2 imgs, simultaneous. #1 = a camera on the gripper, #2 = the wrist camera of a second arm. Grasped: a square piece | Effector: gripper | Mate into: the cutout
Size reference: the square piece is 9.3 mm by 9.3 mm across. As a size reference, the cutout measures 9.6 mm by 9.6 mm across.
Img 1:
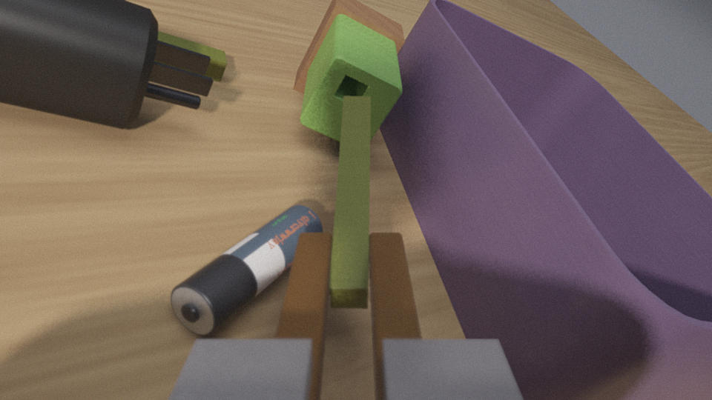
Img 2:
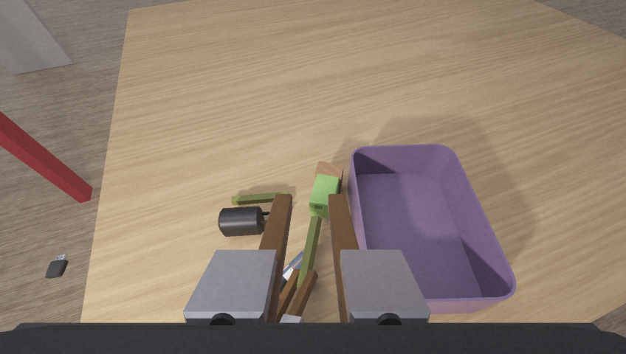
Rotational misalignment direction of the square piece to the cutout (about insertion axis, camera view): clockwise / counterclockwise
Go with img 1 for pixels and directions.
counterclockwise
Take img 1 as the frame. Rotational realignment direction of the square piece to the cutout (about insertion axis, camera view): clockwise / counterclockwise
clockwise
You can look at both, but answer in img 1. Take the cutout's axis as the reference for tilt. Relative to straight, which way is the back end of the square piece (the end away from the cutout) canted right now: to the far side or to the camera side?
Far side
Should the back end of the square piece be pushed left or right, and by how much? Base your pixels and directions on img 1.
Right, 2°
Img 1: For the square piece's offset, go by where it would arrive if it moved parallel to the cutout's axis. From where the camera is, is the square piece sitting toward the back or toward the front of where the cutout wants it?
front
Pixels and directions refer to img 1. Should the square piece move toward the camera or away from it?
away
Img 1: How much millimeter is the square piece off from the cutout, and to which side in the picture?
2.2 mm to the right
